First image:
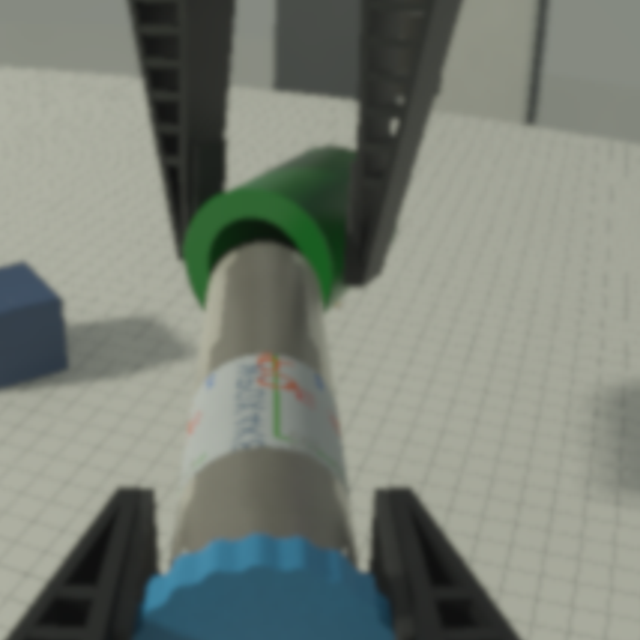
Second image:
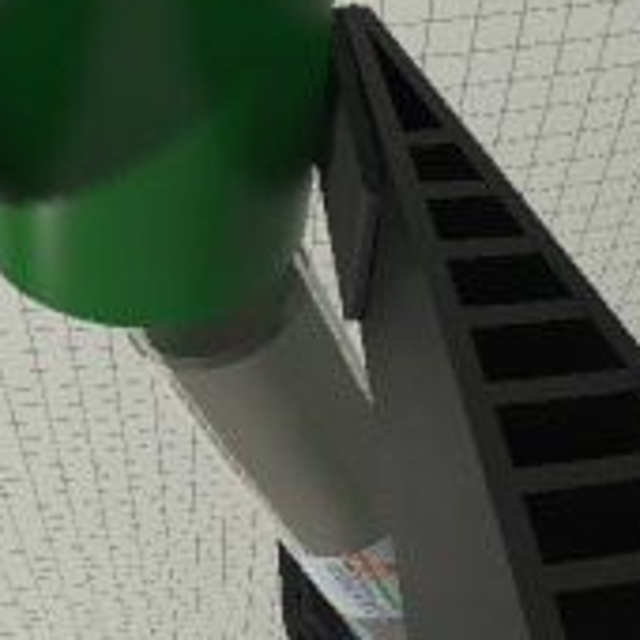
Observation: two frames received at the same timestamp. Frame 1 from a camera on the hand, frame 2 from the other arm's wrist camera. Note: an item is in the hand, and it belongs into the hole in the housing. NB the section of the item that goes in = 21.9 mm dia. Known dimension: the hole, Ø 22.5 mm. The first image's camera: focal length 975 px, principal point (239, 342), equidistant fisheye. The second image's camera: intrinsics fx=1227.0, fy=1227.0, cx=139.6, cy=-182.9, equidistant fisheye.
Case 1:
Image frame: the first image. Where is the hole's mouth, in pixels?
(255, 268)
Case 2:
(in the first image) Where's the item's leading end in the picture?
(264, 295)
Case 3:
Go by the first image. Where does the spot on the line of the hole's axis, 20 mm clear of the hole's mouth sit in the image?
(215, 298)
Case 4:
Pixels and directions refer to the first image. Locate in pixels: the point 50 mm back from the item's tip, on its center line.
(264, 415)
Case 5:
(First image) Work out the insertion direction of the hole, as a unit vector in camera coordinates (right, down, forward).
[0.40, -0.35, 0.84]
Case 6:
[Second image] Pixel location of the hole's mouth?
(140, 198)
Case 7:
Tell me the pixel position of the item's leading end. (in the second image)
(211, 284)
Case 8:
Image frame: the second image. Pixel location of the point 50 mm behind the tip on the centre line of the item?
(335, 482)
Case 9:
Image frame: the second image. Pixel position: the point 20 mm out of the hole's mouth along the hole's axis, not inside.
(140, 318)
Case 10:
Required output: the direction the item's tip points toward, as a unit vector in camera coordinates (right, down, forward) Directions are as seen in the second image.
[-0.38, -0.81, -0.45]
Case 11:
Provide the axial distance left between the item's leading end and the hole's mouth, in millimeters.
14.0 mm
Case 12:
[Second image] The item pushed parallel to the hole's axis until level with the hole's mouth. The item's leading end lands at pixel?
(216, 197)
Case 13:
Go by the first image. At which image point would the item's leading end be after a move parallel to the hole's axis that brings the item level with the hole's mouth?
(290, 274)
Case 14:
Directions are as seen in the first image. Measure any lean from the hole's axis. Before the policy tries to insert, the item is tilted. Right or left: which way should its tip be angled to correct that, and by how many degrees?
Right, 23 degrees
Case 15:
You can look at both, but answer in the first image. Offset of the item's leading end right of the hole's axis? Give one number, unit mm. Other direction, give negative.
7.8
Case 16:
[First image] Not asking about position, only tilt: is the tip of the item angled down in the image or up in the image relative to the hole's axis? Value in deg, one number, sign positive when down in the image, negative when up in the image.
-1
